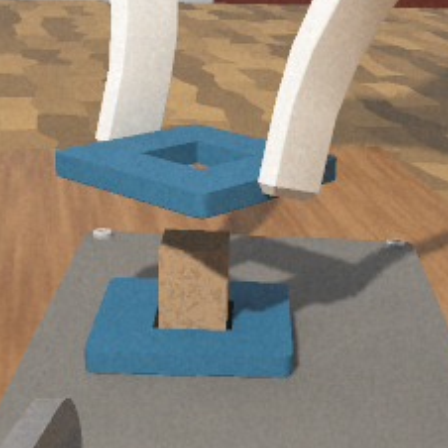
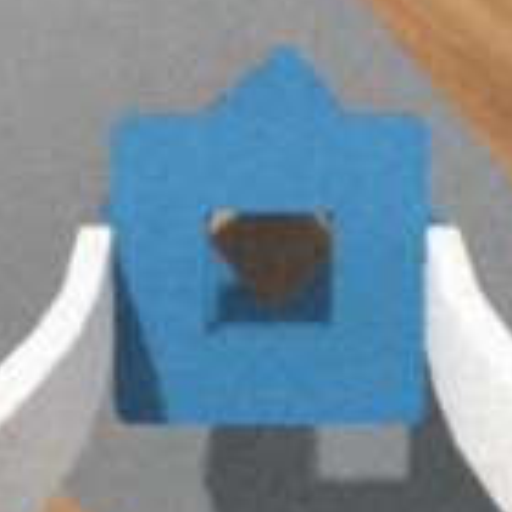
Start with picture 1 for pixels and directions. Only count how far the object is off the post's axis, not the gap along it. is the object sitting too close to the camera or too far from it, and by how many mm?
too close to the camera, 1.1 mm
